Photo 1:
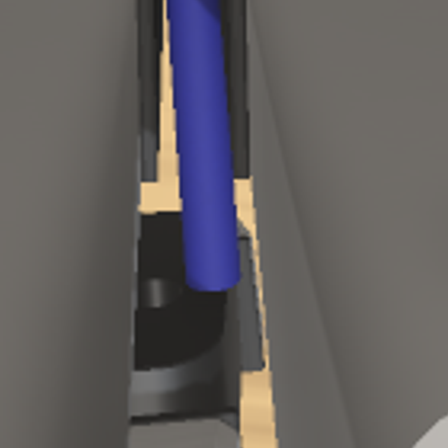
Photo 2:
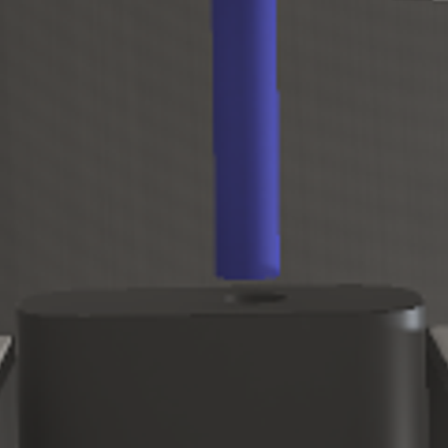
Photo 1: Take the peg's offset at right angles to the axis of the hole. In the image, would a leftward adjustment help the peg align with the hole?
Yes
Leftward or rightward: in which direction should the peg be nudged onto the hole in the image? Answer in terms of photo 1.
Leftward
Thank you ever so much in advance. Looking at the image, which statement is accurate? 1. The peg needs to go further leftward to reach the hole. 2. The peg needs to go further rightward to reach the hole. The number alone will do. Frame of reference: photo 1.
1
